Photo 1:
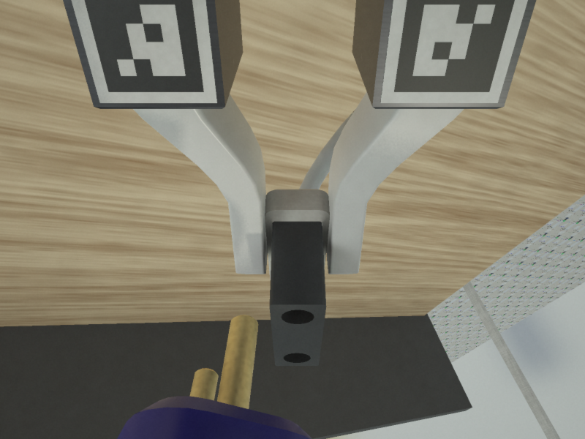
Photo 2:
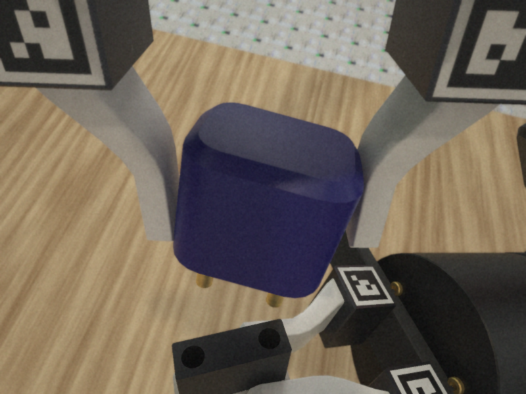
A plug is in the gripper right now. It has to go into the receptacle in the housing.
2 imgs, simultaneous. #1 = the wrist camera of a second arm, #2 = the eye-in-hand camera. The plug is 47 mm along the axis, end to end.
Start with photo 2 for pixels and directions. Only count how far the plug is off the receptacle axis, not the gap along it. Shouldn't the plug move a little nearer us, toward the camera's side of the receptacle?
Yes

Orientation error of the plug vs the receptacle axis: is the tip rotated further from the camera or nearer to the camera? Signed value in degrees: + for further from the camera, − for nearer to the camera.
-4

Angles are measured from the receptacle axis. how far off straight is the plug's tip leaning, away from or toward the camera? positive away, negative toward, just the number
-4°

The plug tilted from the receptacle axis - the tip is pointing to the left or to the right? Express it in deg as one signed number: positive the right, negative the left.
-9

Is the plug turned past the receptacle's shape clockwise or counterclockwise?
clockwise

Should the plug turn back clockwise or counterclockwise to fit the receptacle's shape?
counterclockwise

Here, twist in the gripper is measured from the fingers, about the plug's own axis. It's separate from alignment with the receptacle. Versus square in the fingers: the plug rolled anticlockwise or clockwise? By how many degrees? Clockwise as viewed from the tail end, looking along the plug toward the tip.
clockwise, 9 degrees

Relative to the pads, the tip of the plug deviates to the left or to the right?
left

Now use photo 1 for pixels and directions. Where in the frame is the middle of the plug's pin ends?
(224, 348)

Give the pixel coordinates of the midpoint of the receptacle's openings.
(297, 339)

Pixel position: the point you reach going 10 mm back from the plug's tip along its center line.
(214, 406)

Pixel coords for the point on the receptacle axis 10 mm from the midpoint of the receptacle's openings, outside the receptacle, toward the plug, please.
(297, 395)

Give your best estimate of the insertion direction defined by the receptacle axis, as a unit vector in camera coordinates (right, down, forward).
[0.00, -0.79, 0.61]

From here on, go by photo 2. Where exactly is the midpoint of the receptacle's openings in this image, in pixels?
(232, 347)

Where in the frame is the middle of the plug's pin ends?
(238, 292)

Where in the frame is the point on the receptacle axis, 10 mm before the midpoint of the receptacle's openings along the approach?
(232, 326)

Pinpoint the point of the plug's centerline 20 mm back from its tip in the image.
(253, 238)

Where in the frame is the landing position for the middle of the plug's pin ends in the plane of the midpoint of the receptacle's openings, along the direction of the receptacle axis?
(238, 299)

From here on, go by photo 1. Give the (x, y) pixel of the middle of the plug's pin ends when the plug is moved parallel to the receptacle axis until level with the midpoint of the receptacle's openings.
(226, 329)
